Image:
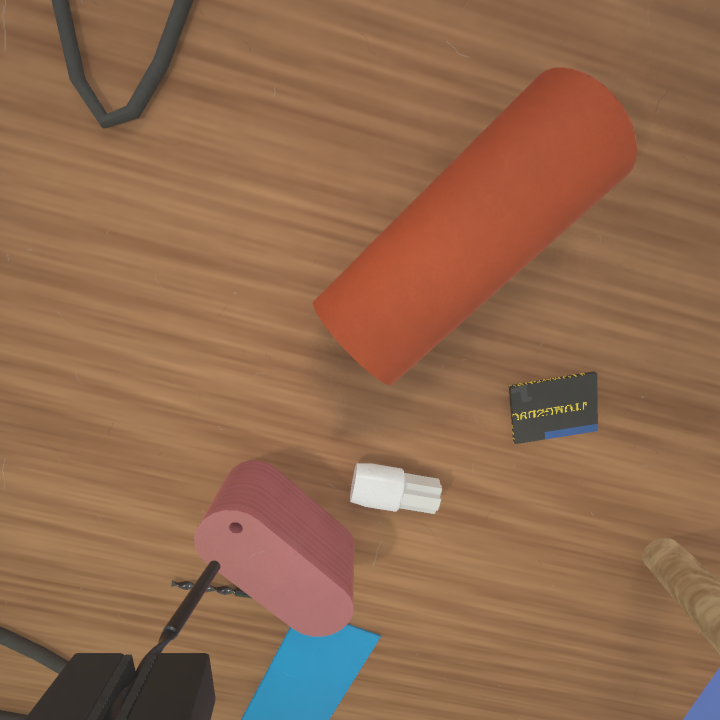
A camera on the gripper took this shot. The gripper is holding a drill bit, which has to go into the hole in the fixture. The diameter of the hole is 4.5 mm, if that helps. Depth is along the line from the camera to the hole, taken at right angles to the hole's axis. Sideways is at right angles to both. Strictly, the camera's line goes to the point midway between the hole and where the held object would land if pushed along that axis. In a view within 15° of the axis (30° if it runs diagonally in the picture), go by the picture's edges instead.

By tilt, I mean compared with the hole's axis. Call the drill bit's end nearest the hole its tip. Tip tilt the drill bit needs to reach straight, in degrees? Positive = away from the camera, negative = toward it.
-6°
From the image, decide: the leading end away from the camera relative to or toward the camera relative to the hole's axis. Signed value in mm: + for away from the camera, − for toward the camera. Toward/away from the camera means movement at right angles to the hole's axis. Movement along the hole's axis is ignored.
-6.4
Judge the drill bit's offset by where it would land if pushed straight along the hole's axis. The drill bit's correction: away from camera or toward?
Away from the camera.
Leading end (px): [215, 565]
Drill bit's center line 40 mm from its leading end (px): [114, 717]
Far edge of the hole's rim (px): [233, 533]
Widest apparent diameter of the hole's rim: 14 px
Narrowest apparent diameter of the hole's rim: 11 px
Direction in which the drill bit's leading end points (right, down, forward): [0.07, -0.14, 0.99]
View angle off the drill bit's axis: 41°
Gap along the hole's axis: 22.1 mm
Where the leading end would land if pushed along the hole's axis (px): [239, 512]
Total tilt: 9°
